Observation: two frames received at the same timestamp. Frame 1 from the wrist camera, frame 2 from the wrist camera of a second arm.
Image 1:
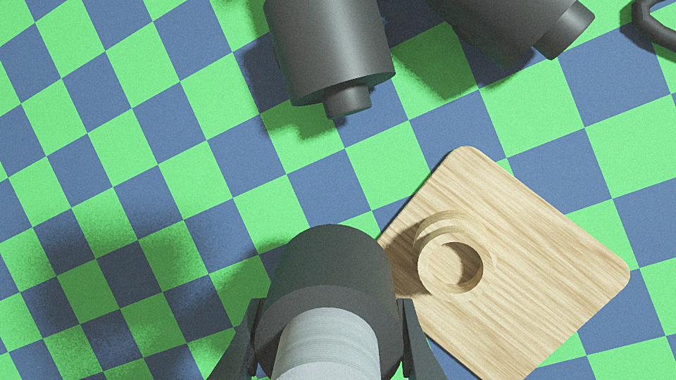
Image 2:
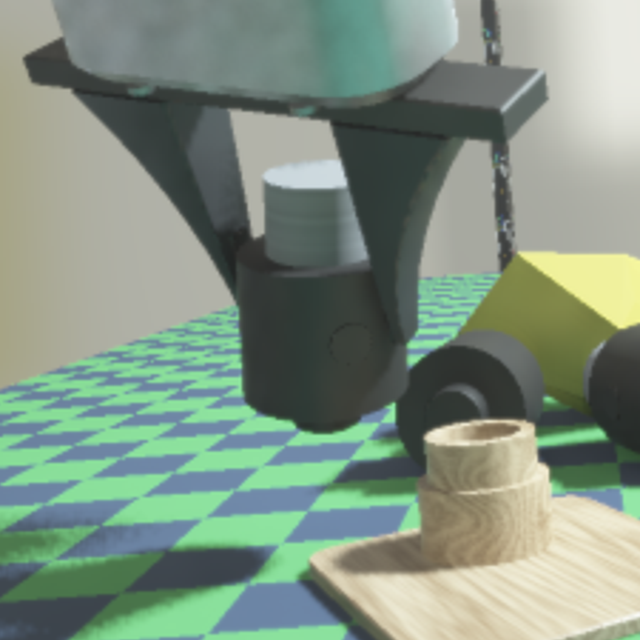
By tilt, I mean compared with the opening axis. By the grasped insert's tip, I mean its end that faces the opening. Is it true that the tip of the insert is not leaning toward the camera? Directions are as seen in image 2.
Yes

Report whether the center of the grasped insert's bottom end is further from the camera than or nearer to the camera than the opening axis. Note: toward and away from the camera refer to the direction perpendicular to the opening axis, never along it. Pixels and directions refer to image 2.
further

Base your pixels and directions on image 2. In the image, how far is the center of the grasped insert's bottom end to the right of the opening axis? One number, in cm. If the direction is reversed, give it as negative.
-2.85

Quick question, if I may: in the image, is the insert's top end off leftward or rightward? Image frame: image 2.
It is off 3° rightward.

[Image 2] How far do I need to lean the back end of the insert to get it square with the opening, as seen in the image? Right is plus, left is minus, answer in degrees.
-3°
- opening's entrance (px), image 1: [454, 268]
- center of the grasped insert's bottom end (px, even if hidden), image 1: [334, 262]
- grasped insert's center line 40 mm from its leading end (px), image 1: [327, 366]
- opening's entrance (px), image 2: [480, 432]
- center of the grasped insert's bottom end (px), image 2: [327, 418]
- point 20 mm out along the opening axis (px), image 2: [472, 323]
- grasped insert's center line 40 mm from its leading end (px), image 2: [321, 223]
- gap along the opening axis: 0.20 cm
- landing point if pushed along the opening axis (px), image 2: [328, 428]
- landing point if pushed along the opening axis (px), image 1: [336, 260]

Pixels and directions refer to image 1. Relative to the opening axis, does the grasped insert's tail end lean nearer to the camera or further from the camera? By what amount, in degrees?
further, 9°

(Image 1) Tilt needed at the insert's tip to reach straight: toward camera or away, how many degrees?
Away, 9°
